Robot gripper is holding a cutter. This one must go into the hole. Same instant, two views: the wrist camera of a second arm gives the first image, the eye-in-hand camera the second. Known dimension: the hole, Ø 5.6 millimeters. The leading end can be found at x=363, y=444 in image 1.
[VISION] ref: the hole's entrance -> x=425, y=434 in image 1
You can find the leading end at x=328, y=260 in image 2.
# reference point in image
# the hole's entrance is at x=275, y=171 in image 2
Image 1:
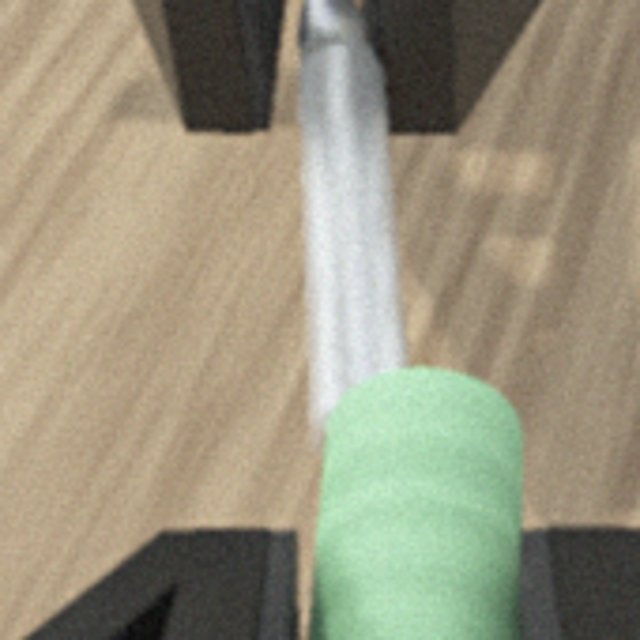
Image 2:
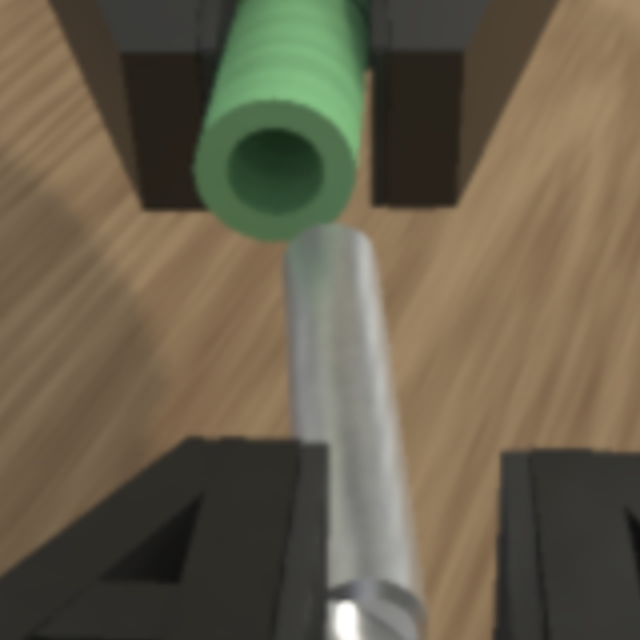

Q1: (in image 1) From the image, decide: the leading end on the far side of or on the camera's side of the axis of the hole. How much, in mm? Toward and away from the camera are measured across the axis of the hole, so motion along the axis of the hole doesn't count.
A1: far side, 4.2 mm
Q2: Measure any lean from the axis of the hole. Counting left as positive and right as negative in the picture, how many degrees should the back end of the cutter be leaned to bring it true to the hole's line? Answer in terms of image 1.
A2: -7°
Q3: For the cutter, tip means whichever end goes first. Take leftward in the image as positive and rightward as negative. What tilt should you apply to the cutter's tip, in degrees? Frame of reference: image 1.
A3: 7°
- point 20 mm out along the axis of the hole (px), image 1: x=438, y=157
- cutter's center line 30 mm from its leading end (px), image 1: x=340, y=73
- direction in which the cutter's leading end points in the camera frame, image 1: [0.06, 0.62, -0.78]
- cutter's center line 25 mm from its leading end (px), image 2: x=357, y=557
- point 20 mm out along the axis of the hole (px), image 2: x=236, y=377
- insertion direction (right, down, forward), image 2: [0.02, -0.35, 0.94]
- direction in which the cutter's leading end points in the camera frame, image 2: [-0.09, -0.35, 0.93]
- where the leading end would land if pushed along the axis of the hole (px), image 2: x=331, y=235
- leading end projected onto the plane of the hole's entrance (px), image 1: x=360, y=487
